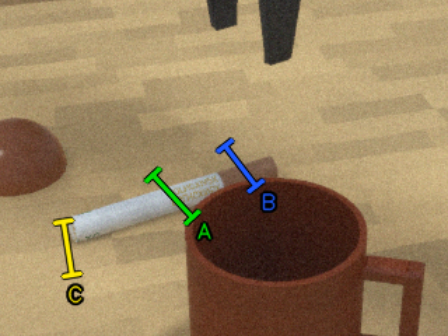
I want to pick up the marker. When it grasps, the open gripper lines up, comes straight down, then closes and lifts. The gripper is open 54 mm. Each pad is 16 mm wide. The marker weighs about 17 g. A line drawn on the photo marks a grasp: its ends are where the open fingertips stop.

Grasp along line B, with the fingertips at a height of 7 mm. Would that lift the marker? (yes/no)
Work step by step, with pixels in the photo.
Open fingertips: [225, 145] and [255, 186]
Way in: clear.
The fingers overlap it by 9 mm from their tips.
Width at the pads: 19 mm
Once gripped, the pads press on it head-on.
Weight: about 17 g
Center of mass: [177, 197], 52 mm horizontally from the middle of where it's gripped
The pads can hold that.
Answer: yes
